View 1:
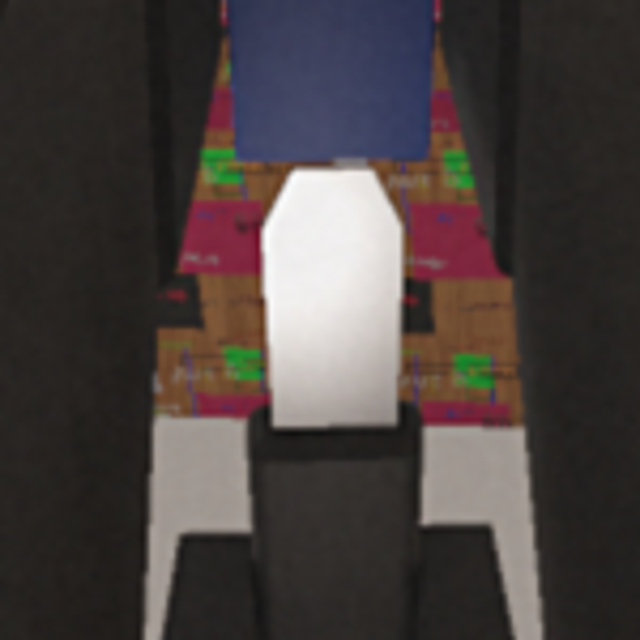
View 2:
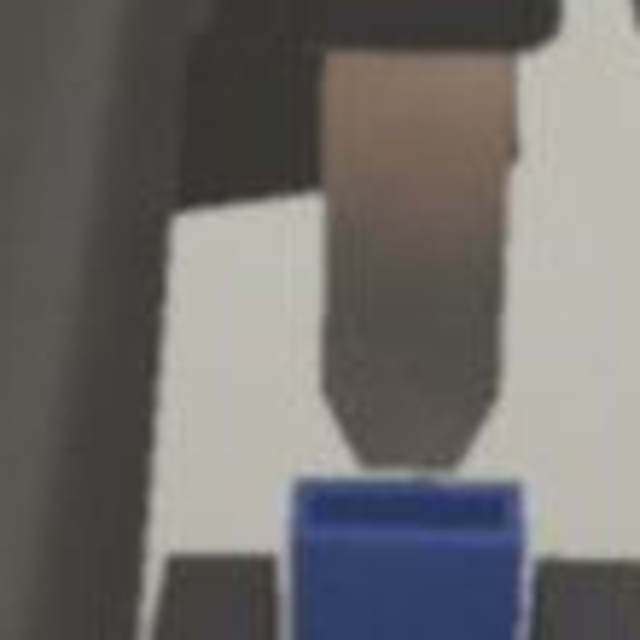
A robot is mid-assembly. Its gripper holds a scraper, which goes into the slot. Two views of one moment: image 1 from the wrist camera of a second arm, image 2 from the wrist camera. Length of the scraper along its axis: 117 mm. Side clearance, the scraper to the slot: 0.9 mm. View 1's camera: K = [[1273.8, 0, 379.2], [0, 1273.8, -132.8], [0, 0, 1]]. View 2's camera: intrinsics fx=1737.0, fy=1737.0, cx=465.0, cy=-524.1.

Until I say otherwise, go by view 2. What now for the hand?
It's lined up and straight, so push it straight in.
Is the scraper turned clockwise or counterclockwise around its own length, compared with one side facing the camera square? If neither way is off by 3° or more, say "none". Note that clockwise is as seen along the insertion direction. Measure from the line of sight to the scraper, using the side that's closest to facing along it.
none
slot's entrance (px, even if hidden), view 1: (332, 138)
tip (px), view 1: (332, 169)
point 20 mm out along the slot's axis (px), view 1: (333, 276)
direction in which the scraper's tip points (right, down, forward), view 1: [0.01, -0.87, -0.50]
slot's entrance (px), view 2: (407, 510)
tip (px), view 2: (408, 468)
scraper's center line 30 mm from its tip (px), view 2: (417, 151)
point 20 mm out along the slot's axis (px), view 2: (413, 305)
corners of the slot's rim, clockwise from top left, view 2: (310, 491), (505, 493), (507, 529), (306, 526)
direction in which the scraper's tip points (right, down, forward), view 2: [-0.03, 0.97, 0.25]
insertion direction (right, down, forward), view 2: [-0.03, 0.97, 0.25]
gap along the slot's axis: 4.2 mm
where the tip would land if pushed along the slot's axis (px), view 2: (407, 510)
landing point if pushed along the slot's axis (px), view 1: (332, 138)
